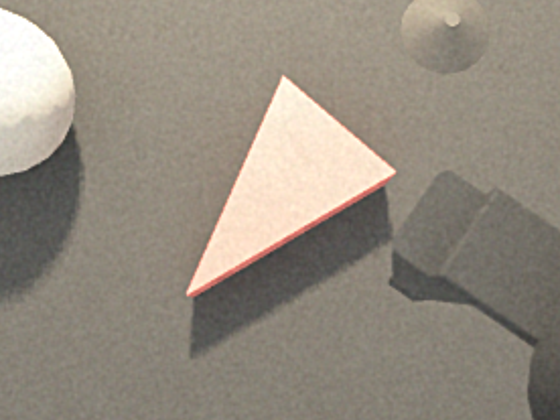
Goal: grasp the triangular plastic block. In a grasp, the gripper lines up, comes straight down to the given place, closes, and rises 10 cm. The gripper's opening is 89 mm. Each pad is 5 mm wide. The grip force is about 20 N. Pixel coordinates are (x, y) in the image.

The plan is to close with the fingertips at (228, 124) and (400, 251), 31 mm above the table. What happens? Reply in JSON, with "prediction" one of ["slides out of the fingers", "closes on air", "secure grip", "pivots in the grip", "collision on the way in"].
{"prediction": "closes on air"}
